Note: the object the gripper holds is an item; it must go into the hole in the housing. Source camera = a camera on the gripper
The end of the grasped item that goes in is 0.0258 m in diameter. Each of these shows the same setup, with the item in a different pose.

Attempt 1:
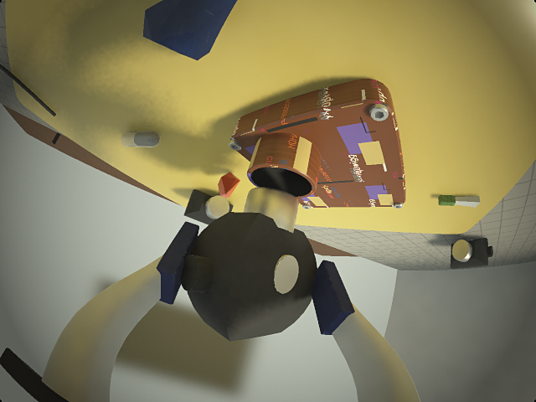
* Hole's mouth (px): (281, 183)
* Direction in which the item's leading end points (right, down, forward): [0.21, -0.94, 0.26]

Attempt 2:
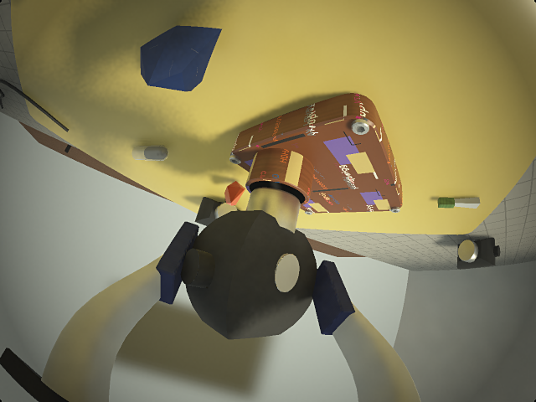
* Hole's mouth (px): (276, 194)
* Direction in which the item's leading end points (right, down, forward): [0.24, -0.92, 0.32]

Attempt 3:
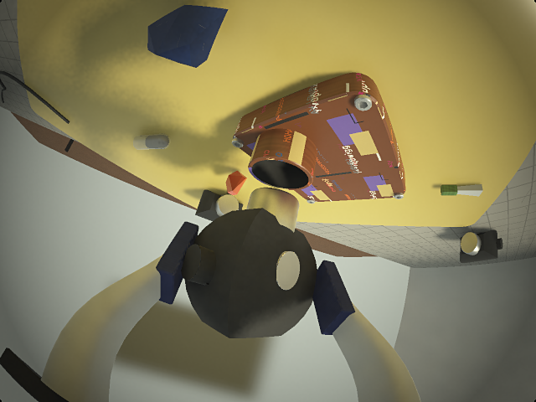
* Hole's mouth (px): (279, 175)
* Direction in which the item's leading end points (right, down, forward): [0.22, -0.90, 0.38]

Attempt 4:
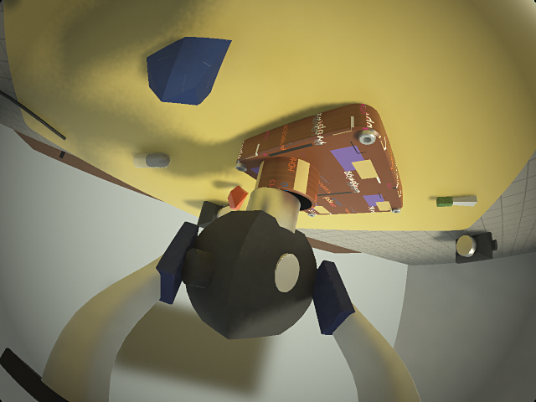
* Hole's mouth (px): (284, 201)
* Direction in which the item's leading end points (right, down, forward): [0.24, -0.92, 0.32]

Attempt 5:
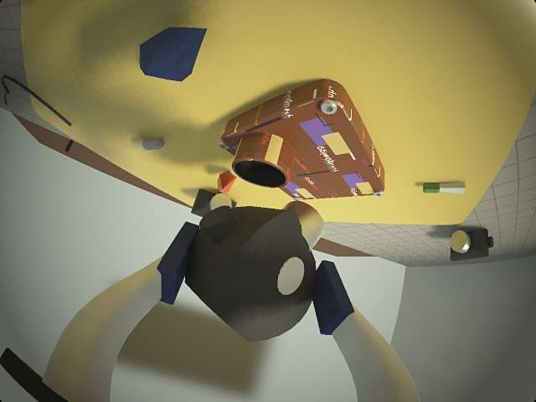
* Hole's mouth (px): (260, 174)
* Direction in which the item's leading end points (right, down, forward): [0.63, -0.57, 0.53]

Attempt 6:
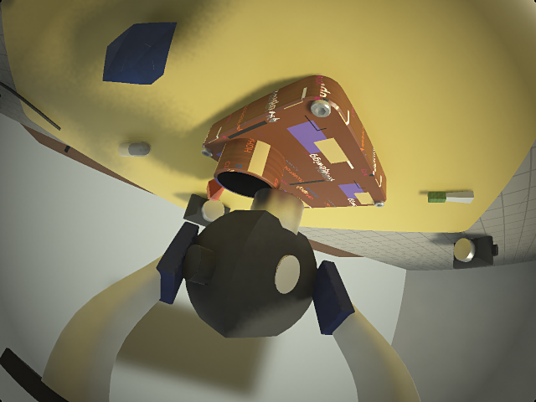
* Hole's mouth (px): (245, 186)
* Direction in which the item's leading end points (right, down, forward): [0.29, -0.90, 0.33]

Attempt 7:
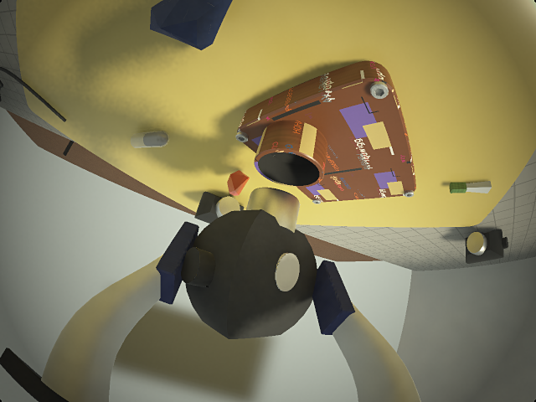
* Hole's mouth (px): (288, 171)
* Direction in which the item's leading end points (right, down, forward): [0.23, -0.91, 0.34]

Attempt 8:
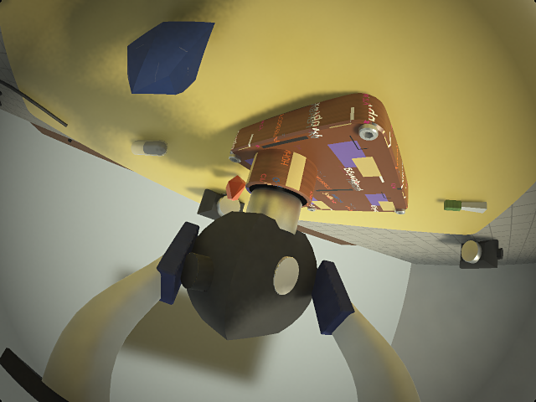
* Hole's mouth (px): (277, 196)
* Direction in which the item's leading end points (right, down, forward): [0.25, -0.93, 0.26]
